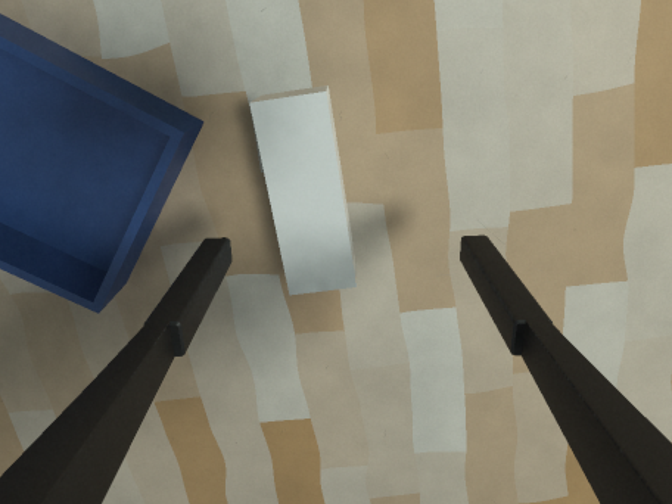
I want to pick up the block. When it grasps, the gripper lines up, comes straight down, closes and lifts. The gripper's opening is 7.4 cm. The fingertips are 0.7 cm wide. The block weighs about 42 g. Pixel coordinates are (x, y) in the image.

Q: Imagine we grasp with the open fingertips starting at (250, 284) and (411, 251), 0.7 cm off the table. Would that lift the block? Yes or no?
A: Yes
